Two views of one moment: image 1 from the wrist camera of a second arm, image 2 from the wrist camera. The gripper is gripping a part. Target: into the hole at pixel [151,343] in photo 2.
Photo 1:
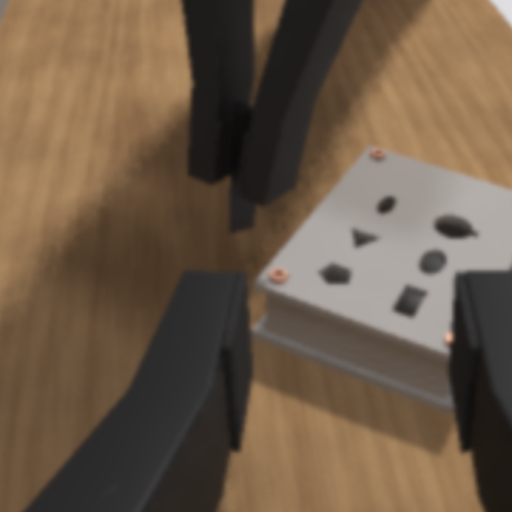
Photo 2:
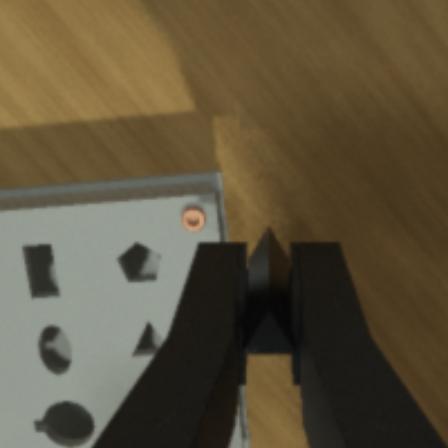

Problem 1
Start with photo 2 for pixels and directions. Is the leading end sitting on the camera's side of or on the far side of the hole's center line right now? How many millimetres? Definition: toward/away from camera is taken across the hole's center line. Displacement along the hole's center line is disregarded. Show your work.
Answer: Photo 2: leading end at (268, 247), hole at (151, 343)
Photo 1: leading end at (238, 226), hole at (362, 237)
Let g be the gap along the axis, d the offset away from photo 2's camera, and s the offset to the right in photo 2
s ≈ 22.5 mm
In photo 2 it looks -27.6 mm out along the axis: 0.51 g + 0.86 d - 0.11 s = -27.6
In photo 1 it looks -1.8 mm out along the axis: 0.79 g + 0.5 d + 0.35 s = -1.8
Solving: g = 10.0 mm, d = -35.1 mm
Final answer: Camera's side, 35.1 mm
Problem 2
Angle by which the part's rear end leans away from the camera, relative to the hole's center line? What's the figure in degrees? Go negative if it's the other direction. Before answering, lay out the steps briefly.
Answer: If it were straight, the part would be seen about 21° from end-on
It's seen about 21° from end-on
Its rear end leans 21 - 21 = 0°
Final answer: 0
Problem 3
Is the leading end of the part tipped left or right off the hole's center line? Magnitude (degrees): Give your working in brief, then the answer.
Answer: Leading end at (268, 247)
30 mm back along its center line: (268, 306)
If it were straight, that would be at (268, 306)
The difference has a component of 0.0 px left
At about 5.56 px/mm, that's 0.0 / 5.56 = 0.0 mm
Its rear end leans asin(0.0 / 30) = 0° that way
Final answer: 0°
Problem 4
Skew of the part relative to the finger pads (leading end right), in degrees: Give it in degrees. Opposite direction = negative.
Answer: 0
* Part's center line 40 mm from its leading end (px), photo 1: (241, 114)
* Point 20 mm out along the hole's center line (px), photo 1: (369, 187)
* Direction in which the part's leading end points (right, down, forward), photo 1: [-0.08, 0.83, 0.55]
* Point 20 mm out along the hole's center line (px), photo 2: (135, 388)
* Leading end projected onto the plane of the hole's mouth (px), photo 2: (268, 232)
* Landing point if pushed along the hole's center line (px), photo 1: (237, 250)
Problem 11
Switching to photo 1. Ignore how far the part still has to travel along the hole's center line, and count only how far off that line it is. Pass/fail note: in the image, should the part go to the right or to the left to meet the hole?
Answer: To the right
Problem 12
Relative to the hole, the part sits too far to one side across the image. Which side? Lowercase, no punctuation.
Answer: left
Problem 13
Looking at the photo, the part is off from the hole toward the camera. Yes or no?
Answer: Yes
